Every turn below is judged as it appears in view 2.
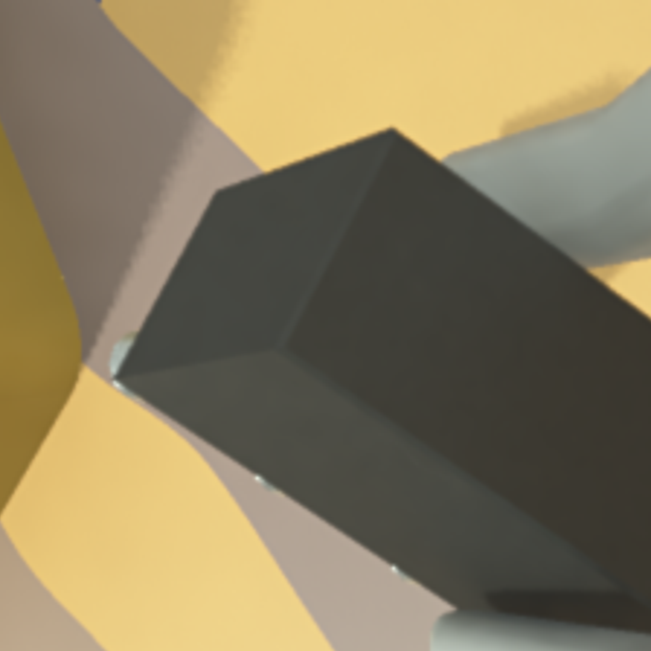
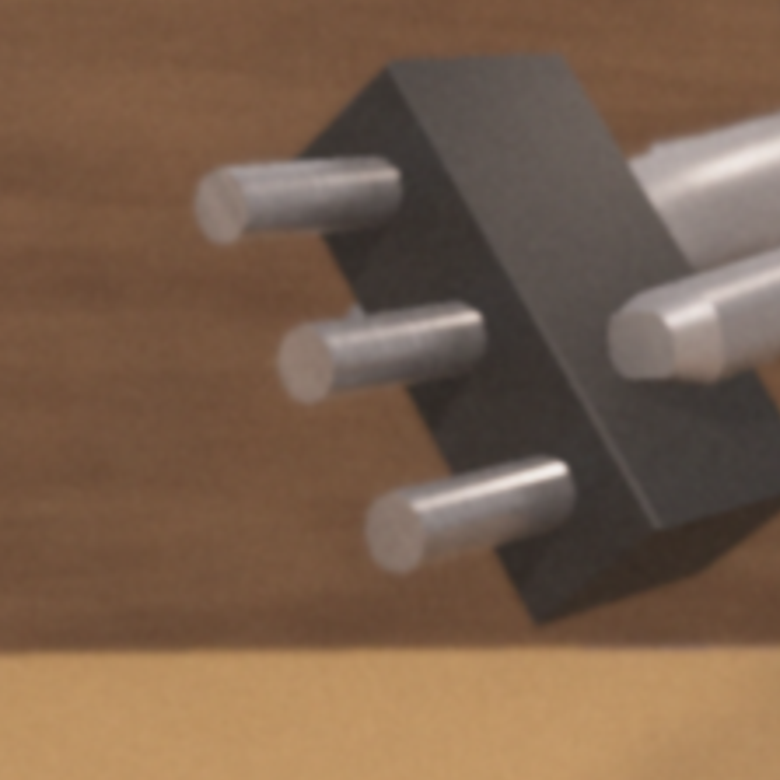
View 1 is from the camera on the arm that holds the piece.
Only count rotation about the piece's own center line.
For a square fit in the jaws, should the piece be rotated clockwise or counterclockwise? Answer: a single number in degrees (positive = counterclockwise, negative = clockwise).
-32

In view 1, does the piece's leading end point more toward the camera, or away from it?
away
